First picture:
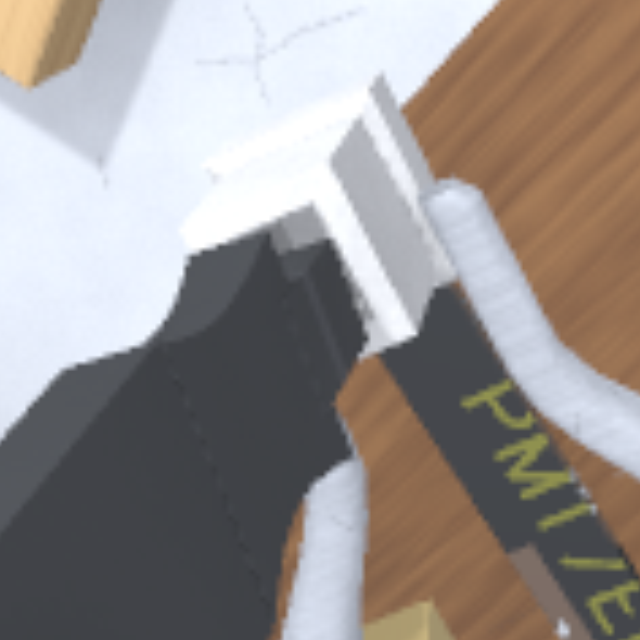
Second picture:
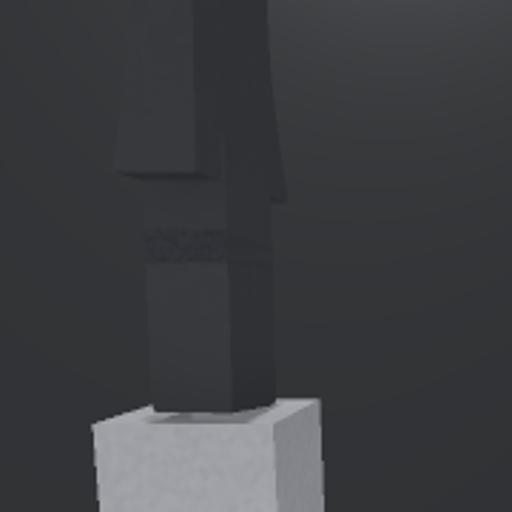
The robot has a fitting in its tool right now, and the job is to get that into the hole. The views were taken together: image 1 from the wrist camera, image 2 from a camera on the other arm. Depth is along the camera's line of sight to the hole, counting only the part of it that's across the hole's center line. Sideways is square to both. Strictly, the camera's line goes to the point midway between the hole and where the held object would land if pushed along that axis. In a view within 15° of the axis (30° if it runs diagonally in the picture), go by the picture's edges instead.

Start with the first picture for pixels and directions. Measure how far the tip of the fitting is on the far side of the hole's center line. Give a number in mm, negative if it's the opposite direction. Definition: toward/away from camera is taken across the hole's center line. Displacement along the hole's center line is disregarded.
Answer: 0.5

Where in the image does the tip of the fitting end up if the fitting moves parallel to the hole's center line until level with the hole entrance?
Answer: (314, 297)

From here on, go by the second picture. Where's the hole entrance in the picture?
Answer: (216, 410)

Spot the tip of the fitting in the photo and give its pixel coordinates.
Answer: (217, 408)

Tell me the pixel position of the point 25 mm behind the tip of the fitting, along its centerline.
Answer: (206, 80)

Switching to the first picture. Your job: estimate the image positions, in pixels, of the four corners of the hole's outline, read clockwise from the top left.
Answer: (227, 246), (312, 208), (369, 317), (285, 354)

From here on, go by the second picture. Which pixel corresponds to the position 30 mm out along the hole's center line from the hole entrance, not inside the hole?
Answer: (193, 16)

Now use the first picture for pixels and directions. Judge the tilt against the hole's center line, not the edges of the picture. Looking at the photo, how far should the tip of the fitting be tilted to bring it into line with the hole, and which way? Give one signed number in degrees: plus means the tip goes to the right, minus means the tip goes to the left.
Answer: -2°

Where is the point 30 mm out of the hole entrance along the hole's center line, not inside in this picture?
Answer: (222, 414)

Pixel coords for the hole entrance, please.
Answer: (298, 282)

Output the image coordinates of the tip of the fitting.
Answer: (313, 298)

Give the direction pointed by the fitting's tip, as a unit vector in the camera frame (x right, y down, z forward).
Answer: [0.01, -0.30, 0.95]

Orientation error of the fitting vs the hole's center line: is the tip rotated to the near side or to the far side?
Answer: Far side

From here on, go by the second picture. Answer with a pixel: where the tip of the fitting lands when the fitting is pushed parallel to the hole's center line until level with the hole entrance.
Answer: (217, 413)

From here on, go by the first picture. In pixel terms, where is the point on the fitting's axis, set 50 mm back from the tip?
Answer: (155, 523)

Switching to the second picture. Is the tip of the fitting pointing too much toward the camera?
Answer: Yes

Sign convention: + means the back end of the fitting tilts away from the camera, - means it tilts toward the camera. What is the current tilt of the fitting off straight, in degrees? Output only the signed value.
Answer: +3
